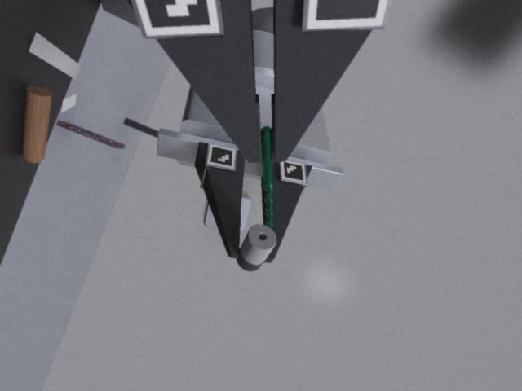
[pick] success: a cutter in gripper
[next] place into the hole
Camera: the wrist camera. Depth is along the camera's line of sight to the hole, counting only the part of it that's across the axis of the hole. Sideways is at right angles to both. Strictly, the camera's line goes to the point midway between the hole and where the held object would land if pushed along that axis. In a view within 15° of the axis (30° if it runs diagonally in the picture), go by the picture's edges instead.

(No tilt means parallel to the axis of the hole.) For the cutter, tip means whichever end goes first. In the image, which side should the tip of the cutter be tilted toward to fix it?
Left
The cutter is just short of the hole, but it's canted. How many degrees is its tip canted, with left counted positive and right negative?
-17.1°
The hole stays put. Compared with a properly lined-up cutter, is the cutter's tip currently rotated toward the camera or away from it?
The tip is rotated 8.8° away from the camera.
